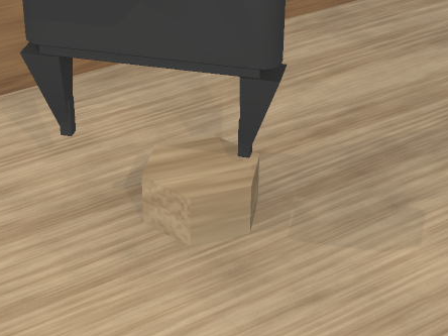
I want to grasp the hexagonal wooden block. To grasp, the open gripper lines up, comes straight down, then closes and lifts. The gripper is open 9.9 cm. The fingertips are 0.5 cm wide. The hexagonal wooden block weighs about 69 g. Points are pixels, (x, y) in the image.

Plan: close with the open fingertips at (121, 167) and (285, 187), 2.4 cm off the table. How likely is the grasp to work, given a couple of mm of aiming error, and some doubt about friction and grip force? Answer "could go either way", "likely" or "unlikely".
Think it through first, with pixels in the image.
Way in: clear.
The fingers overlap it by 0.9 cm from their tips.
Width at the pads: 6.3 cm
Once gripped, the pads press on it head-on.
Weight: about 69 g
Center of mass: (201, 188), 0.1 cm horizontally from the middle of where it's gripped
The pads can hold that.
Answer: likely
